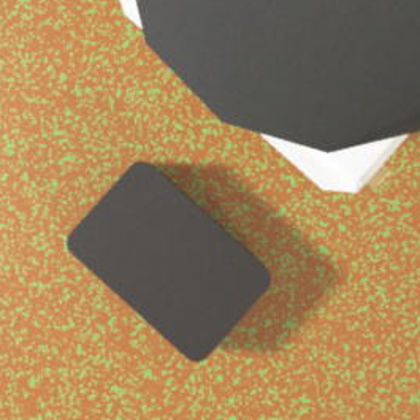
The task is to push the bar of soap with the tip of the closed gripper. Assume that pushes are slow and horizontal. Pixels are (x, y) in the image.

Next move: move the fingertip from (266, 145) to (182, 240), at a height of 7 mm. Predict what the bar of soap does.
It slides along with almost no turn.
